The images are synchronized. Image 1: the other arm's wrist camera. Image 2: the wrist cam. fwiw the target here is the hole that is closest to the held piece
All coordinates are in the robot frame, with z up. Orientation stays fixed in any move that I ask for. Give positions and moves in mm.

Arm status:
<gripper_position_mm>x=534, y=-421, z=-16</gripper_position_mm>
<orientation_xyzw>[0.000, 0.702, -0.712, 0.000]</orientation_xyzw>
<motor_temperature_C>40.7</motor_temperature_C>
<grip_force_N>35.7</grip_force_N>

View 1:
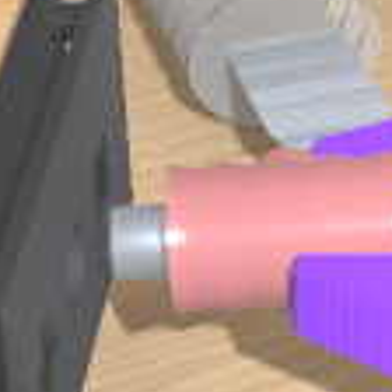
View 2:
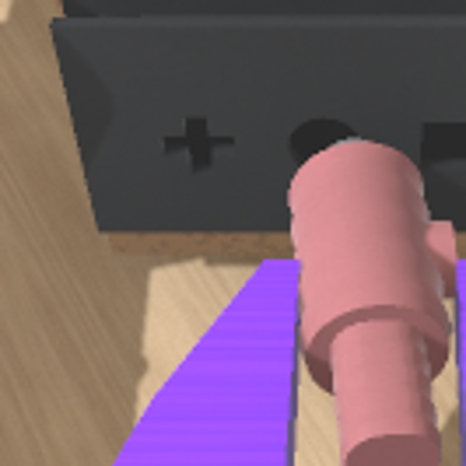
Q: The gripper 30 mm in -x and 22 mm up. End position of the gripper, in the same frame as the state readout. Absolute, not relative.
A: x=504, y=-421, z=6
